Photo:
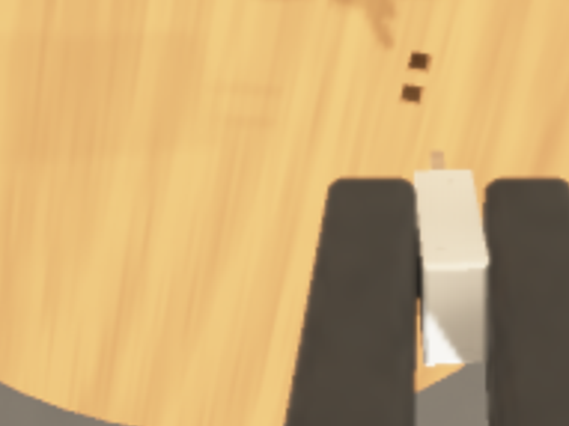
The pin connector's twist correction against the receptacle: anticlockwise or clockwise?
The twist correction is clockwise.
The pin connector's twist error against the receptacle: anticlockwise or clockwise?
The twist error is anticlockwise.
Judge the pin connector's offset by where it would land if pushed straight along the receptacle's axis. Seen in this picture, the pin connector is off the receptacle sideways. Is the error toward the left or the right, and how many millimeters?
Toward the right, 1.6 mm
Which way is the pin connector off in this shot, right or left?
It's off to the right.
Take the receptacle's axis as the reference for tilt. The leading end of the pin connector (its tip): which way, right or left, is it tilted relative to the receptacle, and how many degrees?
Left, 3°
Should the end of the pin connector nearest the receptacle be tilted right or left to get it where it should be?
right
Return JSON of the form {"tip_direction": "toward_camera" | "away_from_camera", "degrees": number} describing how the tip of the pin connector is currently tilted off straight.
{"tip_direction": "away_from_camera", "degrees": 10}
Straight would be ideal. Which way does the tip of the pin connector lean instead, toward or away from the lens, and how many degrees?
Away from the lens, 10°
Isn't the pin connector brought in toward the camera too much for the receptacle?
No
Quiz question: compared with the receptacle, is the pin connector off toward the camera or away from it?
Away from it
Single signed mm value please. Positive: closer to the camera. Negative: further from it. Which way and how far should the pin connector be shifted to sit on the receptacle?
2.5
